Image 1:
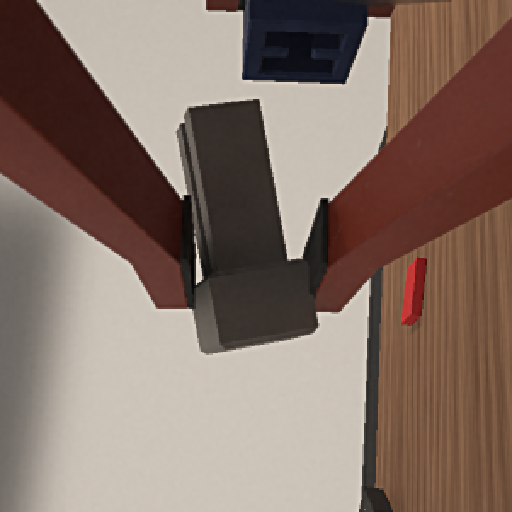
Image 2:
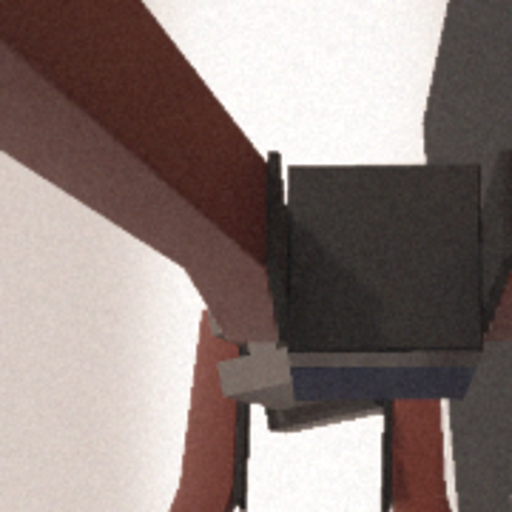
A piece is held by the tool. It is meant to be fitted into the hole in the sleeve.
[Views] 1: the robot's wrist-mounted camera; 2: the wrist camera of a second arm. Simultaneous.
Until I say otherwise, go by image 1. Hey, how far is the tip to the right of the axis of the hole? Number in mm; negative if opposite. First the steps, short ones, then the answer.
Tip at (216, 115), hole at (300, 55)
Gap along the axis ≈ 11.6 mm
Pushed straight in, it lands at (218, 54)
Its miss has a component of 82.8 px to the left
Scale that way ≈ 5.51 px/mm
Offset = 82.8 / 5.51 = 15.0 mm
Final answer: -15.0
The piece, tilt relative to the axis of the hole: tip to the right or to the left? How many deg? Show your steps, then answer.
Tip at (216, 115)
30 mm back along its center line: (246, 280)
If it were straight, that would be at (211, 279)
The difference has a component of 33.7 px to the right
At about 5.57 px/mm, that's 33.7 / 5.57 = 6.1 mm
Its tail end leans asin(6.1 / 30) = 12° that way, so its tip points to the left
Final answer: Left, 12 deg
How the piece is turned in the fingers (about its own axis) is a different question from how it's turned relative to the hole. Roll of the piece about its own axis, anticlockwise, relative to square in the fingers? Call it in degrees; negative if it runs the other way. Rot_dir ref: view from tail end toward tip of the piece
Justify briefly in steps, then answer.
Across its tip, its midline runs from (181, 119) to (250, 111)
Square in the fingers, that would run from (181, 122) to (251, 109)
So it's rolled about 13° clockwise
Final answer: -13
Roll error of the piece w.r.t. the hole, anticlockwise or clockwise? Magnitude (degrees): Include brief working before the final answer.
Across its tip, its midline runs from (181, 119) to (250, 111)
Matched to the hole, that would run from (181, 121) to (251, 109)
So it's rolled about 10° clockwise
Final answer: Clockwise, 10 deg
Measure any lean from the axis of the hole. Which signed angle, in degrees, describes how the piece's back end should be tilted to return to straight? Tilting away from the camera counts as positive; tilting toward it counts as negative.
-9°
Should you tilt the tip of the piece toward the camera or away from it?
away
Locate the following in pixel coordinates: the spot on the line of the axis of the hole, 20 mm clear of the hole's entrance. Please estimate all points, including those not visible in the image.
(298, 162)
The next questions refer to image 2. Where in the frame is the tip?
(260, 338)
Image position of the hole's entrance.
(378, 319)
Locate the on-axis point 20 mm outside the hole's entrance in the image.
(374, 359)
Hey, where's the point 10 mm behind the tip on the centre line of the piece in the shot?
(280, 346)
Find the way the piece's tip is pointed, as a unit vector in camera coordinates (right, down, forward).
[-0.22, 0.01, -0.97]
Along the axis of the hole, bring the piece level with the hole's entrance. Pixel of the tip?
(255, 313)
